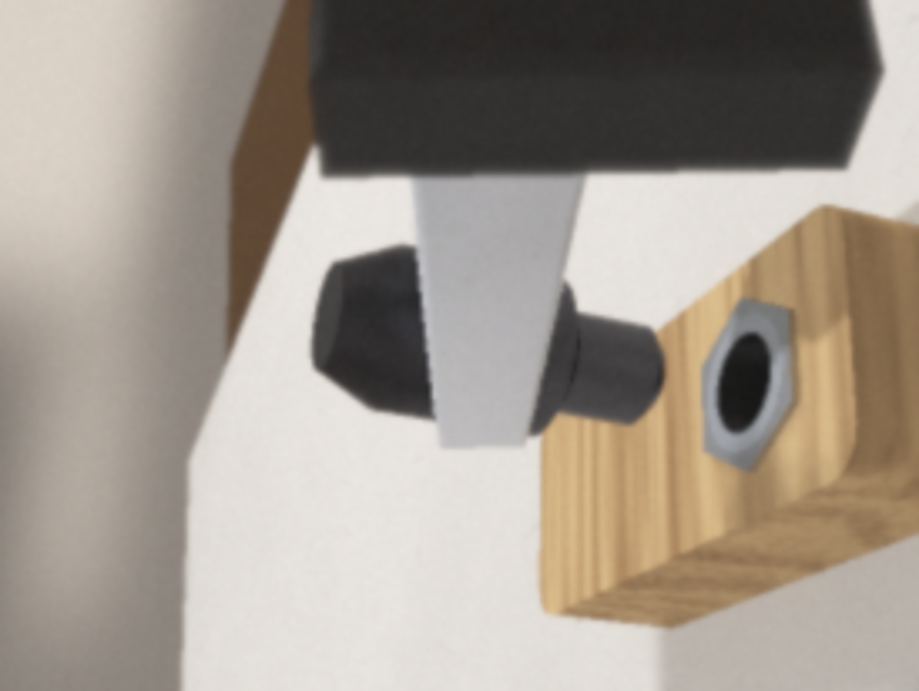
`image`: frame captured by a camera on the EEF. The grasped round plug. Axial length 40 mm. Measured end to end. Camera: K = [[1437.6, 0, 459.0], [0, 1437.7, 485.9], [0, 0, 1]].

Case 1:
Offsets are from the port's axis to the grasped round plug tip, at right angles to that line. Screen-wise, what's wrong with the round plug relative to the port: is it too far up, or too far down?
It's too far down on the screen.
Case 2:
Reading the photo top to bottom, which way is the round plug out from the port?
Toward the bottom
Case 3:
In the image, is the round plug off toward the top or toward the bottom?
Bottom
